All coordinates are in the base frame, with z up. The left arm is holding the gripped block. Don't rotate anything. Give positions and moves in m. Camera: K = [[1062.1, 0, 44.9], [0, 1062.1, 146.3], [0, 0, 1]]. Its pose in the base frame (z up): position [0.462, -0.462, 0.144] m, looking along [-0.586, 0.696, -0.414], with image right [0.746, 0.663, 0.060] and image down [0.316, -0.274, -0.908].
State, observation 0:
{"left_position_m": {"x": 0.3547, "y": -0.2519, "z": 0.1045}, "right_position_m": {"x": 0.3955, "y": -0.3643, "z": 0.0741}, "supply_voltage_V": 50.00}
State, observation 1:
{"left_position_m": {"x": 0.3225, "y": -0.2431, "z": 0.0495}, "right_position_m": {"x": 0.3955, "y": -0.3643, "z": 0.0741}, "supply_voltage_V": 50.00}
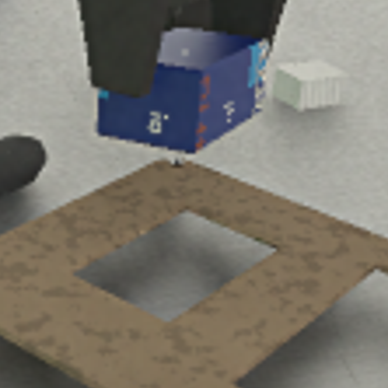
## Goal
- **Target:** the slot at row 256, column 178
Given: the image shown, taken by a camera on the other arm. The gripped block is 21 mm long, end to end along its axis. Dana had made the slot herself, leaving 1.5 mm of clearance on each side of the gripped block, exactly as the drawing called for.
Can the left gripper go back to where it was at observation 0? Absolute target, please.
{"x": 0.3547, "y": -0.2519, "z": 0.1045}

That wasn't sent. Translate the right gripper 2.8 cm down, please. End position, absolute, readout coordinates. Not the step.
{"x": 0.3955, "y": -0.3643, "z": 0.0461}
